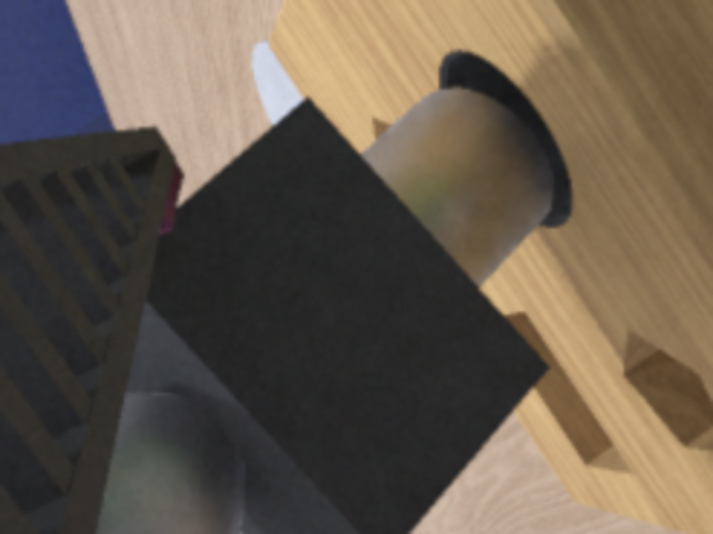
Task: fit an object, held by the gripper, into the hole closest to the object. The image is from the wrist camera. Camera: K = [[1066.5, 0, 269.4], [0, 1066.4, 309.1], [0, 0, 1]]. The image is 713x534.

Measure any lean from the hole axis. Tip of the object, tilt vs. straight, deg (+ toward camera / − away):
-17°
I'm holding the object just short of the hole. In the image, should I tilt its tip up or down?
Down
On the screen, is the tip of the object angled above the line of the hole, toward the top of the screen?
Yes
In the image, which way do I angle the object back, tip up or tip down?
Tip down
